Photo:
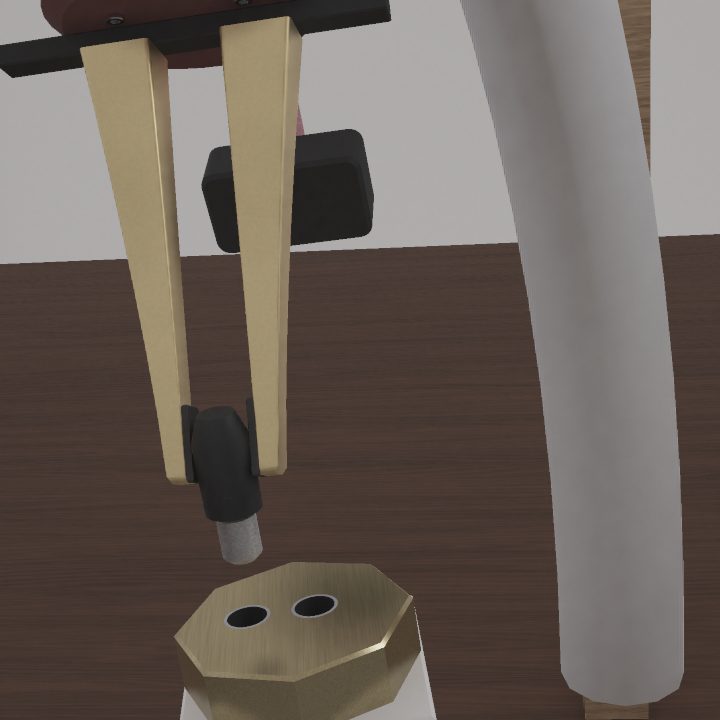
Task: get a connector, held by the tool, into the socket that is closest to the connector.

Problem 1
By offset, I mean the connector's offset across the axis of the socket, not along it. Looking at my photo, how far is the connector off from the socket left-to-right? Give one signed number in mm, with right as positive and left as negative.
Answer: +2.1 mm
